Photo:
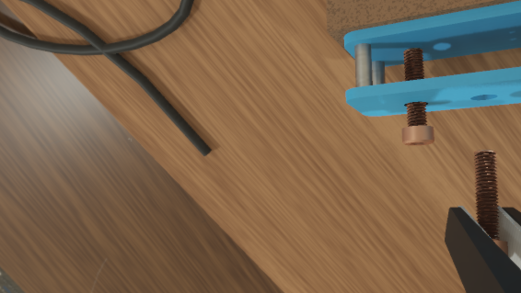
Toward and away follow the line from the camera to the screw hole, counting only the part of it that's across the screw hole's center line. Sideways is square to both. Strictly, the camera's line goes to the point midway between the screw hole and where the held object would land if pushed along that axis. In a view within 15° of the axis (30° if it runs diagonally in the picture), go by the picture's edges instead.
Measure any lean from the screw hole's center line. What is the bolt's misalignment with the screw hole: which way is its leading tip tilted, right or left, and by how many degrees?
Right, 2 degrees
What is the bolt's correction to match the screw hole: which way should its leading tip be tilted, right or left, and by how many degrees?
Left, 2 degrees
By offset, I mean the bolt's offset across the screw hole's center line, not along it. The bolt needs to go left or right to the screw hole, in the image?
Right
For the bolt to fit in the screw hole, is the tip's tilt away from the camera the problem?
Yes
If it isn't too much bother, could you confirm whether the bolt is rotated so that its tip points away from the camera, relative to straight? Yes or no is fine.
Yes
